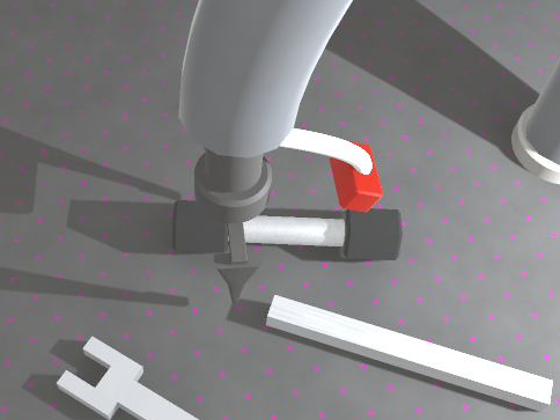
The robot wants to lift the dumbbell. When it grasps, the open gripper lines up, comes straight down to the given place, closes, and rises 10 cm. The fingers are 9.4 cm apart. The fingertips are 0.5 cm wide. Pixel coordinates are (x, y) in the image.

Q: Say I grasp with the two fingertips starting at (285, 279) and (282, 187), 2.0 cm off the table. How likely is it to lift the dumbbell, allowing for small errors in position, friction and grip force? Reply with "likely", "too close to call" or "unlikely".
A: likely
